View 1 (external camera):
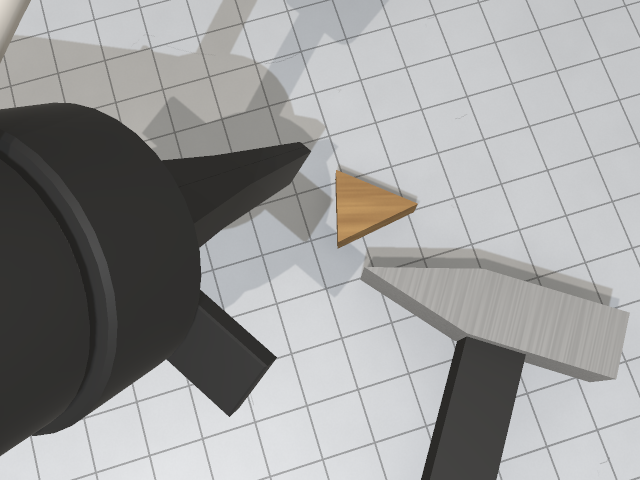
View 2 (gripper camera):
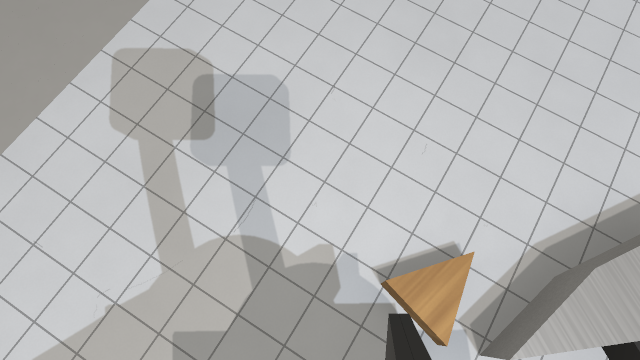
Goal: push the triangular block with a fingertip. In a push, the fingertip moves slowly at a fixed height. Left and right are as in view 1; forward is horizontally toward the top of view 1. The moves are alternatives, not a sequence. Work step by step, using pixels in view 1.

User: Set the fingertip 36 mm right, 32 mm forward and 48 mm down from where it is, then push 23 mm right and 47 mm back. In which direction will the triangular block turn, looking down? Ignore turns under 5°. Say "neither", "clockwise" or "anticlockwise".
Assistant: Center of mass: (363, 209)
Path: (373, 135) to (424, 228)
Looking along the push, its line passes 21 mm left of the center of mass.
Pushing on the left turns it clockwise.
Answer: clockwise

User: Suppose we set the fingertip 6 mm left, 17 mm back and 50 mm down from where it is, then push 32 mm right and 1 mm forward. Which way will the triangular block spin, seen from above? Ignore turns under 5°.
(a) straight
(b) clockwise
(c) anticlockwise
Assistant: Center of mass: (363, 209)
Path: (286, 233) to (352, 232)
Looking along the push, its line passes 11 mm right of the center of mass.
Pushing on the right turns it counterclockwise.
Answer: c
